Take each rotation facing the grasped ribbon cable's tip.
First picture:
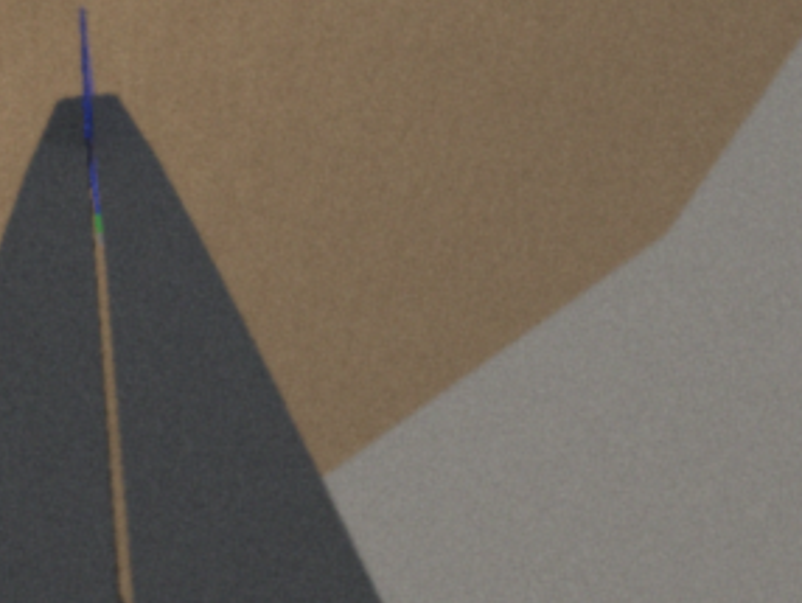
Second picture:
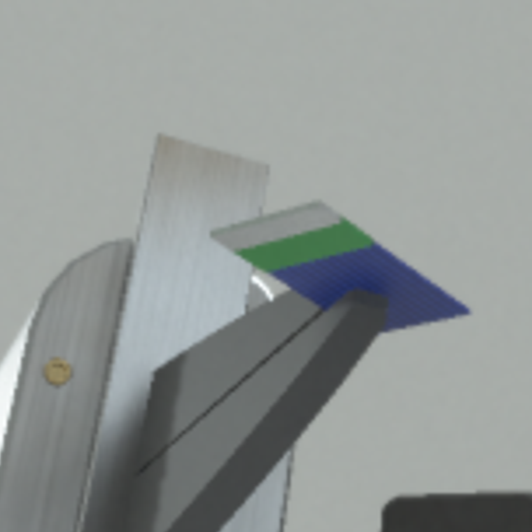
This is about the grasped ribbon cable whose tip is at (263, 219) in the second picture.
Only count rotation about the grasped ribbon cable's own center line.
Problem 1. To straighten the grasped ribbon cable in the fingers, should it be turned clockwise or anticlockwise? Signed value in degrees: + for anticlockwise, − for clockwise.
-3
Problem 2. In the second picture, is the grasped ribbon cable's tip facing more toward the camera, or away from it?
Toward
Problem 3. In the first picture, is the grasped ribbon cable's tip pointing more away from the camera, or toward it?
Away
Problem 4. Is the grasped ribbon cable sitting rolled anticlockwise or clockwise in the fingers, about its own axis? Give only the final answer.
Anticlockwise
